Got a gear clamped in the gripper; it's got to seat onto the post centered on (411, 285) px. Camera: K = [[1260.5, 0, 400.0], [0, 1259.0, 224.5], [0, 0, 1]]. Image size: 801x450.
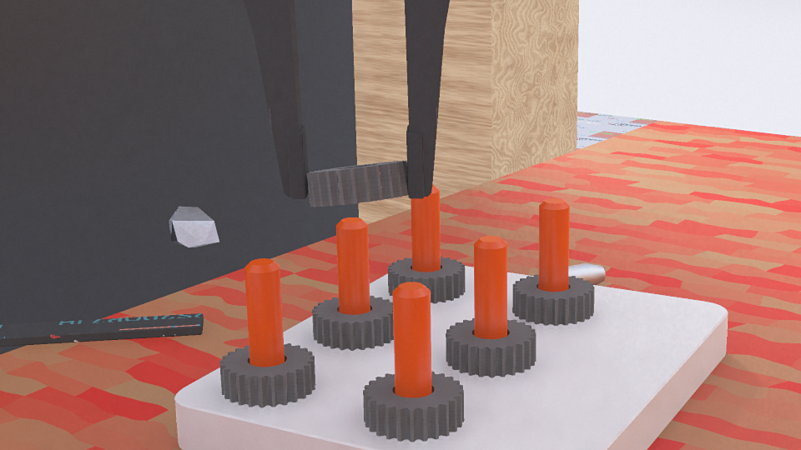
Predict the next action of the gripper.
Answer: Swing the gear's back end 5° right and 11° to the near side, pivoting on its leading end. Shift the gear 15.1 mm right and 13.8 mm to the near side. Then guide it straight on.

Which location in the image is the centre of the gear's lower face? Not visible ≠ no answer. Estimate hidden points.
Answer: (360, 200)

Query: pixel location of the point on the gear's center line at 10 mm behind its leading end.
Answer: (356, 168)

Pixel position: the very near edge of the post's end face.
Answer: (411, 289)

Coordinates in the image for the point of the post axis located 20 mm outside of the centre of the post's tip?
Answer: (410, 223)

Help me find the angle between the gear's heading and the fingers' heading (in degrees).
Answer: 21

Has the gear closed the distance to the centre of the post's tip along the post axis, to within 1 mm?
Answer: no

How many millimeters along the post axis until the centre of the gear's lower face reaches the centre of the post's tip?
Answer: 24.2 mm

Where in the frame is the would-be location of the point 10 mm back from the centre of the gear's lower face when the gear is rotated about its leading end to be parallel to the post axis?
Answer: (359, 169)

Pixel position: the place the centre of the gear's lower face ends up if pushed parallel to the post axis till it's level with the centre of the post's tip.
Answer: (362, 273)
